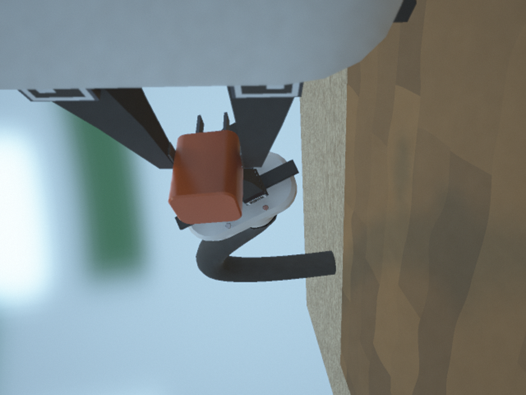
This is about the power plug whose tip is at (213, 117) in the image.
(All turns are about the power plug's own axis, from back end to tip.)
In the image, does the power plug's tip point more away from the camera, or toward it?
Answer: away
